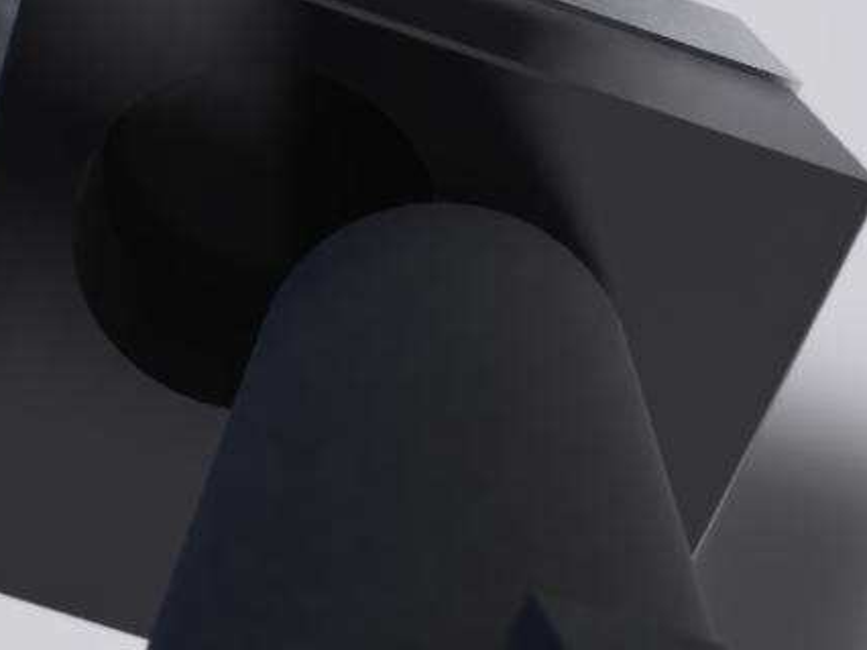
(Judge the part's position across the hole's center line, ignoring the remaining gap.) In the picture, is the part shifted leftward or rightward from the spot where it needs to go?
It's shifted rightward.

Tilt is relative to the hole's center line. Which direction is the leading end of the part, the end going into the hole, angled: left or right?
right

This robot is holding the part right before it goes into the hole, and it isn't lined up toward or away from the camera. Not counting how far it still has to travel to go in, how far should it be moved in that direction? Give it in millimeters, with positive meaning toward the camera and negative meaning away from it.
+12.4 mm

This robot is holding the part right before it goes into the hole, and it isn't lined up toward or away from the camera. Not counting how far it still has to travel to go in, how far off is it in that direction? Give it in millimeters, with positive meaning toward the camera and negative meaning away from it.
-12.4 mm

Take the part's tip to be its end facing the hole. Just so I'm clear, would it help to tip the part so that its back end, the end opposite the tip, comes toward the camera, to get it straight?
No

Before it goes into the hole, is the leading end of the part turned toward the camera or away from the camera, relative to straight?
away

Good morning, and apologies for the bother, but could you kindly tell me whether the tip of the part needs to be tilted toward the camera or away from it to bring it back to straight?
Toward
